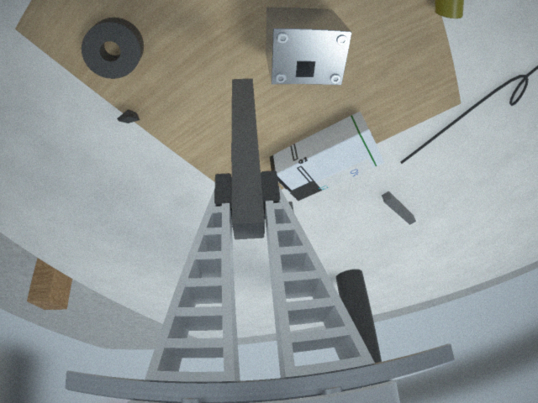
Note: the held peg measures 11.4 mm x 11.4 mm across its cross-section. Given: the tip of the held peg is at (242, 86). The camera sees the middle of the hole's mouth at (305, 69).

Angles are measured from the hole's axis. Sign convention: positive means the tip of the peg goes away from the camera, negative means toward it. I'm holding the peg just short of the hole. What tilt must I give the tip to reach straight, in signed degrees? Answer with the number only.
2
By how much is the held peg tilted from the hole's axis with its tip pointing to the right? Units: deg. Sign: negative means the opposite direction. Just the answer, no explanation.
1
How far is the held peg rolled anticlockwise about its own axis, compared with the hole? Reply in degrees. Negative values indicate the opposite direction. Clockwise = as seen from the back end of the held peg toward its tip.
0
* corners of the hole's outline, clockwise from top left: (296, 60), (315, 61), (313, 77), (295, 77)
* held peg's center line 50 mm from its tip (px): (245, 148)
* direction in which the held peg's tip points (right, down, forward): [-0.08, -0.82, 0.57]
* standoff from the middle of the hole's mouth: 16.9 mm
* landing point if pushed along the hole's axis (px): (242, 72)
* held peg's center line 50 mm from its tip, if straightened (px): (245, 145)
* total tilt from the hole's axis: 2 degrees
